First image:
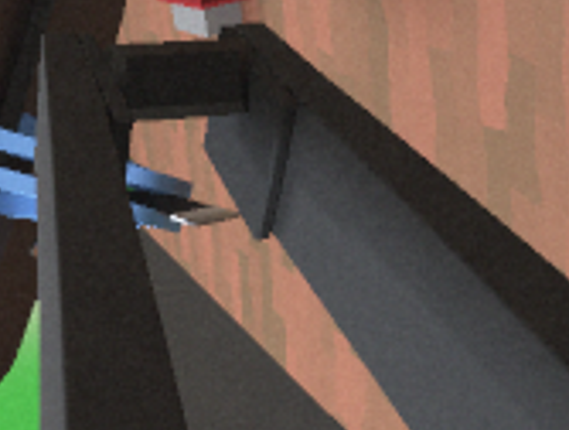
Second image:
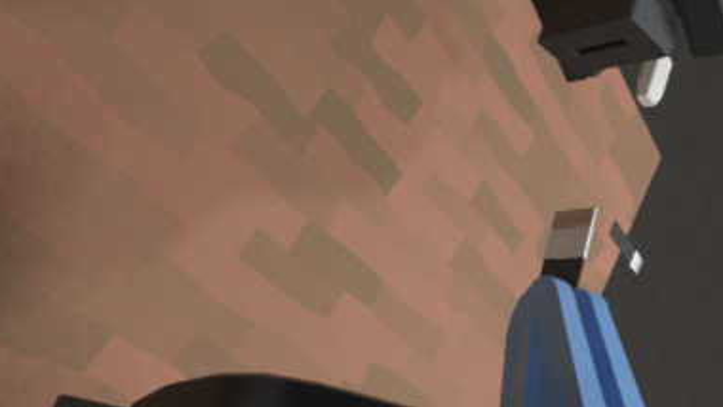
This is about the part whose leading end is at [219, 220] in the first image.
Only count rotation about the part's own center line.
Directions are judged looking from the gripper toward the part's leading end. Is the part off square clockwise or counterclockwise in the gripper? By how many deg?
Clockwise, 24°
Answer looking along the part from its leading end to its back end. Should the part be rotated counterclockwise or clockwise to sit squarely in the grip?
Clockwise
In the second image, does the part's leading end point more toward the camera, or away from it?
Away
